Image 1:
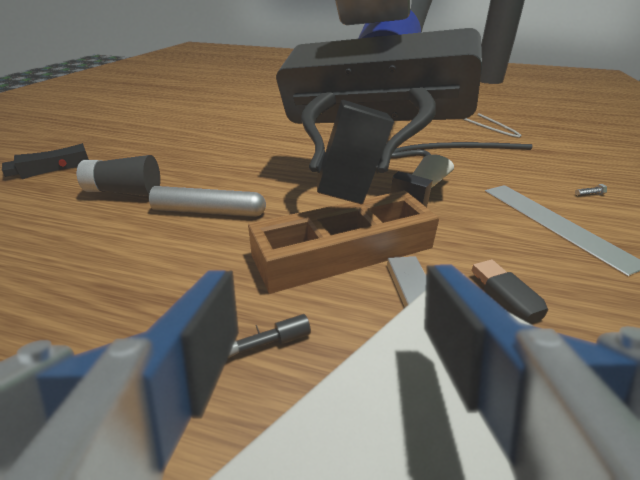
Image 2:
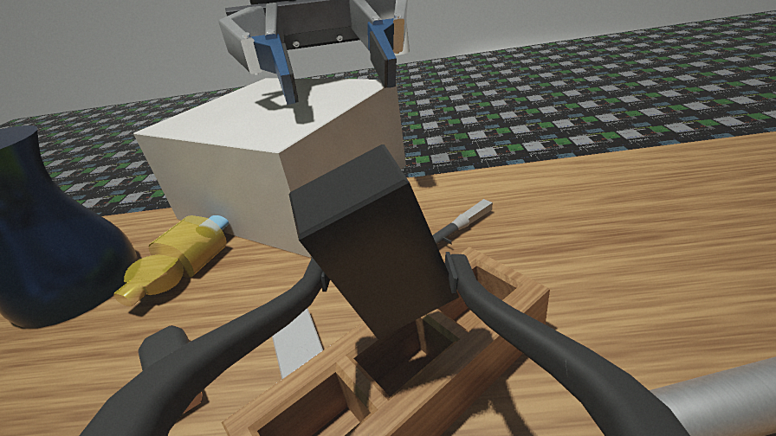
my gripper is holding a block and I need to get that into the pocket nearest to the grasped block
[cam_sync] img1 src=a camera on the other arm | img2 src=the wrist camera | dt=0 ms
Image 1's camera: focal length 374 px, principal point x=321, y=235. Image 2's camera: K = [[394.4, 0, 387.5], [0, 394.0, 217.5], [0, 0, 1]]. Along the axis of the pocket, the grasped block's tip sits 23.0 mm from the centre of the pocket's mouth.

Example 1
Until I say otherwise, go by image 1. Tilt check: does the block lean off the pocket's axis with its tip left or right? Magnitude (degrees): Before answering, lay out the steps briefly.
Tip at x=338, y=193
50 mm back along its center line: x=363, y=119
If it were straight, that would be at x=342, y=118
The difference has a component of 21.4 px right
At about 1.67 px/mm, that's 21.4 / 1.67 = 12.8 mm
Its top leans asin(12.8 / 50) = 15° that way, so its tip points left
So: left, 15°
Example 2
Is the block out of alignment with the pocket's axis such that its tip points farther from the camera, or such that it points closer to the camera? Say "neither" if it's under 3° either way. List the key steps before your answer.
If it were straight, the block would be seen about 61° from end-on
It's seen about 70° from end-on
Its top leans 70 - 61 = 9° farther from the camera, so its tip points closer to the camera
So: closer
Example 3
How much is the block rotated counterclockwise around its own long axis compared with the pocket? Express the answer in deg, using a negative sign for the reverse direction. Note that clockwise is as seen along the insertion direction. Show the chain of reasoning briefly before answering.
Across its tip, its midline runs from x=317, y=187 to x=359, y=198
Matched to the pocket, that would run from x=319, y=191 to x=356, y=194
So it's rolled about 23° clockwise
So: -23
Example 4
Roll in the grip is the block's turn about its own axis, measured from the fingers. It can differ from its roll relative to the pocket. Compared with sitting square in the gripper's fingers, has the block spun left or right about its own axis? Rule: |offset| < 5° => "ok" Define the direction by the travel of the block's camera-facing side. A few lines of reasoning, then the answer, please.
Across its tip, its midline runs from x=317, y=187 to x=359, y=198
Square in the fingers, that would run from x=319, y=185 to x=359, y=201
So it's rolled about 20° right
So: right
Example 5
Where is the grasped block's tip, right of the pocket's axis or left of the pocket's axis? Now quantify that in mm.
left, 5.6 mm
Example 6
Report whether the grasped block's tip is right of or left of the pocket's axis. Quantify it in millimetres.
left, 5.6 mm
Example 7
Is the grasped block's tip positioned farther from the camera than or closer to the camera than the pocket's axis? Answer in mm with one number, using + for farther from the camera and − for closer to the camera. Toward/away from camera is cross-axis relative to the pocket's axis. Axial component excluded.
-2.5
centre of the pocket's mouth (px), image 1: x=345, y=220
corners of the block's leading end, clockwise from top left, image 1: x=317, y=182, x=357, y=193, x=361, y=204, x=318, y=193
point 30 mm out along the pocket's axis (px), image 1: x=347, y=182
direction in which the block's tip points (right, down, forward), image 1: [-0.28, 0.84, 0.45]
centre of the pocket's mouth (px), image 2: x=402, y=347
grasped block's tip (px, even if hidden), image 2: x=408, y=296
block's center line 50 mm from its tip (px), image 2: x=352, y=202
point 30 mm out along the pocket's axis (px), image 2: x=393, y=291
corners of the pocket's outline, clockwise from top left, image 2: x=352, y=355, x=413, y=309, x=452, y=339, x=389, y=393
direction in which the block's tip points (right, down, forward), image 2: [0.35, 0.66, 0.66]
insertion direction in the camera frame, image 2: [0.13, 0.83, 0.55]
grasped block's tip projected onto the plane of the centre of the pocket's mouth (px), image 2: x=414, y=338
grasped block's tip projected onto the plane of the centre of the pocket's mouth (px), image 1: x=337, y=221
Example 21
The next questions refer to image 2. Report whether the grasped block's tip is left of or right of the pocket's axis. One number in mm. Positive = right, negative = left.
5.2
